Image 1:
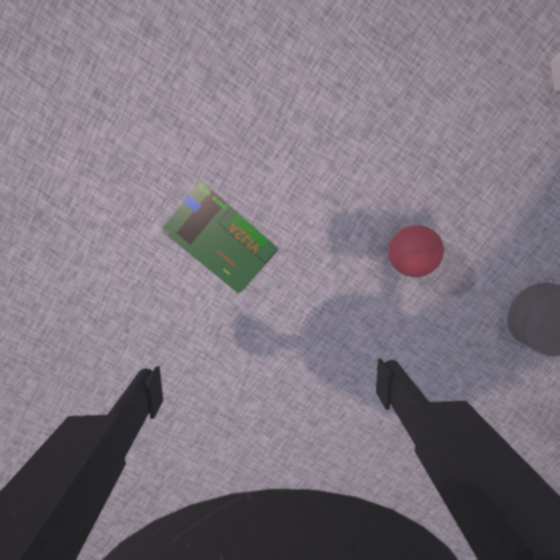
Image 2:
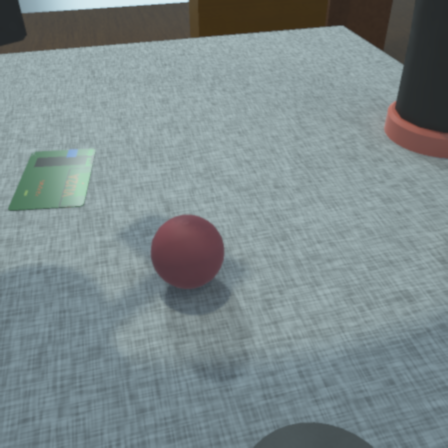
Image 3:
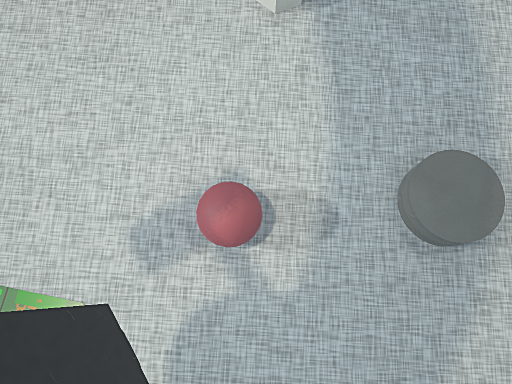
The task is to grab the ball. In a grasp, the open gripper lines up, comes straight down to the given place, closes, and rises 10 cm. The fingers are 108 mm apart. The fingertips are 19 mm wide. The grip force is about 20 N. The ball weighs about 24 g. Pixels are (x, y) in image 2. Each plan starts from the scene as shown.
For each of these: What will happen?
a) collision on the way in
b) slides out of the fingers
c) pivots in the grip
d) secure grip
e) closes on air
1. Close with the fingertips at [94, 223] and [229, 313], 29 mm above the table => b
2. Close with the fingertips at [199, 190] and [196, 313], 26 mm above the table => d
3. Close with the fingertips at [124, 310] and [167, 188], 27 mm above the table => b
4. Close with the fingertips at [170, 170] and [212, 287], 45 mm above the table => e
